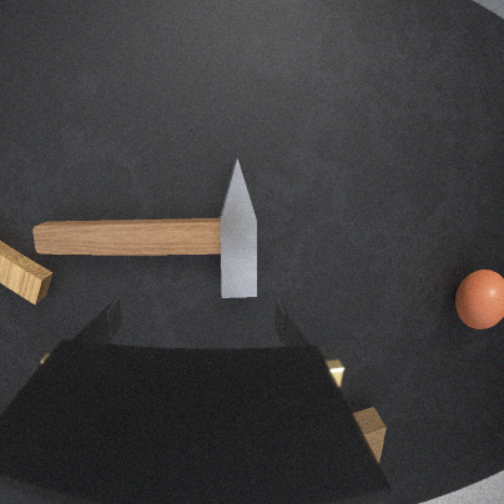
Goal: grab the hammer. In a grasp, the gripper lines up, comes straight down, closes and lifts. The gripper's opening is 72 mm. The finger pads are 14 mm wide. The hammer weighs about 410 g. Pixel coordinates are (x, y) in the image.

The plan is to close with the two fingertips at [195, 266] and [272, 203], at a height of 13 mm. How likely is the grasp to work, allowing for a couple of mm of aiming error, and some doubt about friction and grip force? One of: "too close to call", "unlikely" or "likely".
likely
